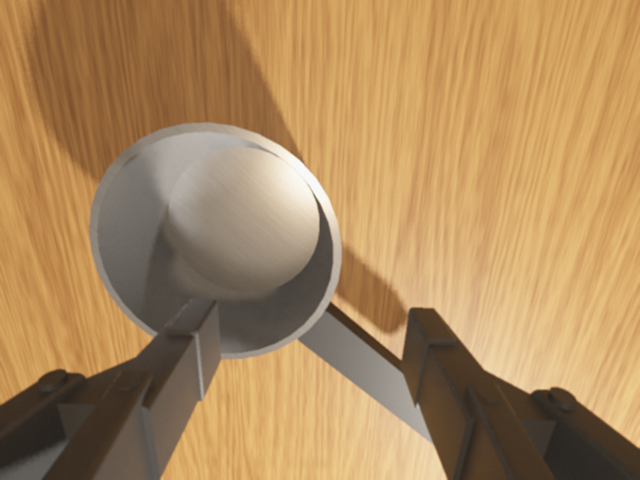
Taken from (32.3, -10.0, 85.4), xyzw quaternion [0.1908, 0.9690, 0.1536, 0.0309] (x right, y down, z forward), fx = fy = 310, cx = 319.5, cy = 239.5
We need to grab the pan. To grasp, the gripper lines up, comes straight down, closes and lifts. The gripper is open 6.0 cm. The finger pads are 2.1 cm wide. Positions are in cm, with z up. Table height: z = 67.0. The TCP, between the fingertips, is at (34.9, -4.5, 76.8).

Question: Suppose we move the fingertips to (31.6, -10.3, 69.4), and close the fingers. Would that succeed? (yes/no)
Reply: no

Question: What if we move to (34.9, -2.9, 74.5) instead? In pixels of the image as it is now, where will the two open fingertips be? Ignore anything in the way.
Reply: (255, 329) and (401, 334)

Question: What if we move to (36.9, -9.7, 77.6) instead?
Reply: (45, 217) and (276, 227)

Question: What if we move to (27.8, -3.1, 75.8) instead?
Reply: (432, 278) and (606, 285)
